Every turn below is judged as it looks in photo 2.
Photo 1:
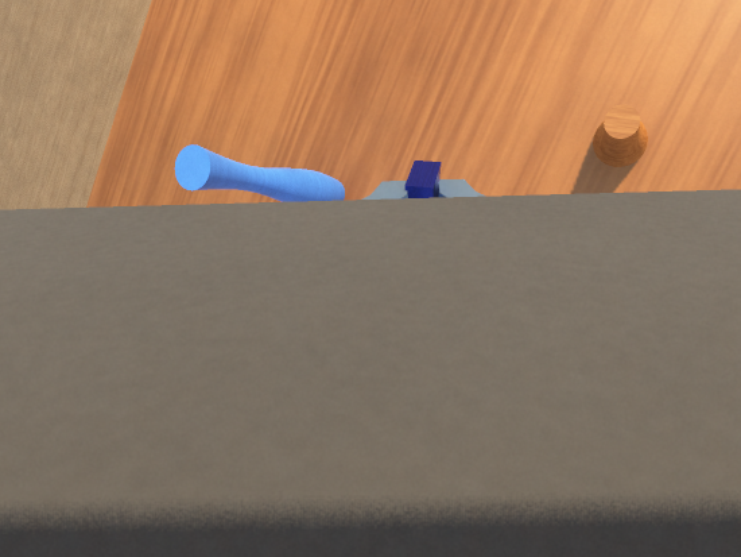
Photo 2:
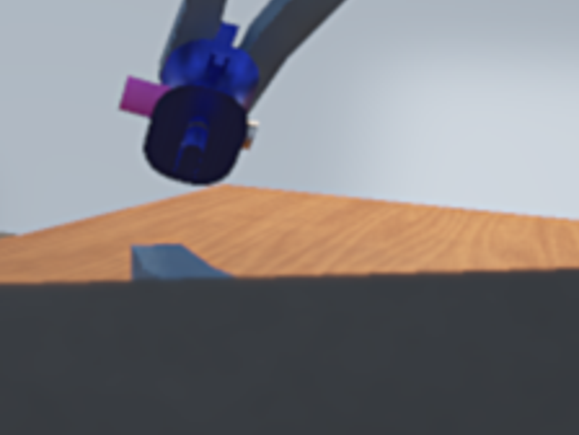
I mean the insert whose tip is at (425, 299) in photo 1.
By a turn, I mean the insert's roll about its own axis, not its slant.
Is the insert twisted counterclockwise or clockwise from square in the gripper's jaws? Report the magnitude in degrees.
counterclockwise, 11°
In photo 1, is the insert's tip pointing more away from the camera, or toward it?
away
